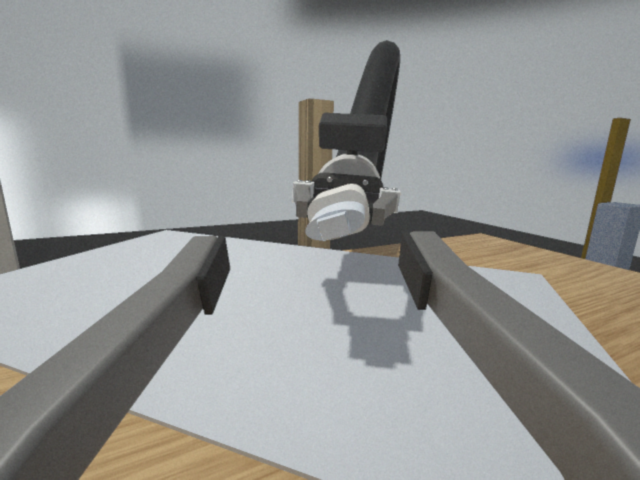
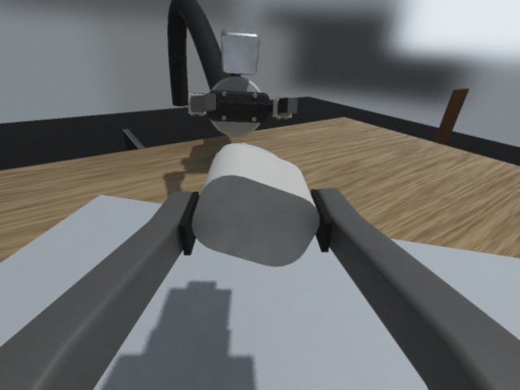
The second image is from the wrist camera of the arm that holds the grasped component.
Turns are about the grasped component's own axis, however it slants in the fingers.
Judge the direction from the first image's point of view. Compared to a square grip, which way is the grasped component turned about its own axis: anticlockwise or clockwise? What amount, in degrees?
Anticlockwise, 22°

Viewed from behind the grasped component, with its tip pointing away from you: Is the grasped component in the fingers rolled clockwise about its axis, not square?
Yes

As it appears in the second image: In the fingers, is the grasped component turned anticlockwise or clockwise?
Clockwise

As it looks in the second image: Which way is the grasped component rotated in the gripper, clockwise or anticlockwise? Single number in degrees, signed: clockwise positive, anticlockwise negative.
22
